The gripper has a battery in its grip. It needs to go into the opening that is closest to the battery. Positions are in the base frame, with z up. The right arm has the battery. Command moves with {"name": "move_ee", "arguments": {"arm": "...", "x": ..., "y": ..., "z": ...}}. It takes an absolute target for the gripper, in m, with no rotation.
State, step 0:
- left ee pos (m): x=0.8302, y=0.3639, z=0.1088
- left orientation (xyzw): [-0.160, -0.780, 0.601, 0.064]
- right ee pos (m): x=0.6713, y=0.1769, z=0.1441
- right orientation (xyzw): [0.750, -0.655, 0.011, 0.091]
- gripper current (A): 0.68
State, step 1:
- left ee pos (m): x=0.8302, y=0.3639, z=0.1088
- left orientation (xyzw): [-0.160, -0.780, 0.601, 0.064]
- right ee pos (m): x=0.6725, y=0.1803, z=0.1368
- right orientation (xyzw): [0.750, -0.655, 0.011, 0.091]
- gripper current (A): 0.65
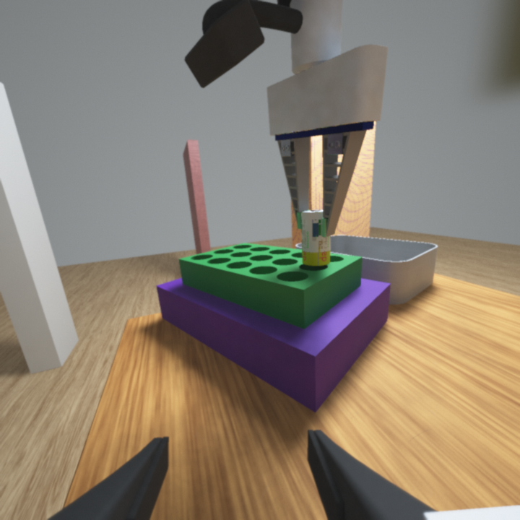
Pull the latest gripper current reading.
0.65 A
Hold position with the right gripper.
{"name": "move_ee", "arguments": {"arm": "right", "x": 0.6725, "y": 0.1803, "z": 0.1368}}
